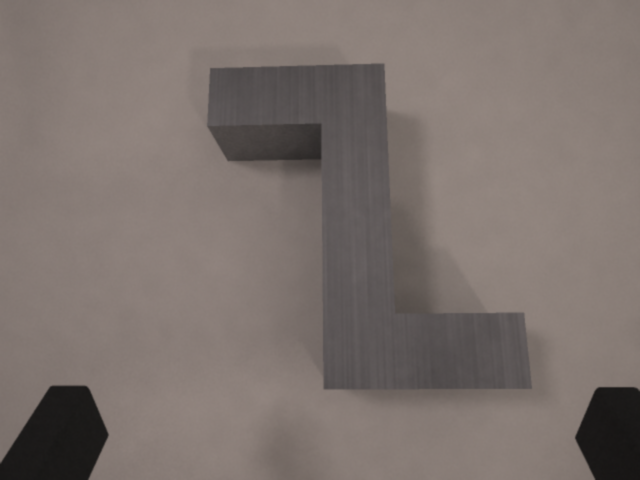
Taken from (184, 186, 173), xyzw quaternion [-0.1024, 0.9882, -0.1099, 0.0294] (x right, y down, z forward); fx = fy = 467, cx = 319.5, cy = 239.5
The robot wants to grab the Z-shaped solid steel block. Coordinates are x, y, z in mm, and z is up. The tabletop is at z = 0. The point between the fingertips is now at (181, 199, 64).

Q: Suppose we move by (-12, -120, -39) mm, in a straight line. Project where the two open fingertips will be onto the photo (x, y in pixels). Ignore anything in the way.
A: (288, 58) and (591, 52)

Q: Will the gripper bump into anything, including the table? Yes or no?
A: Yes
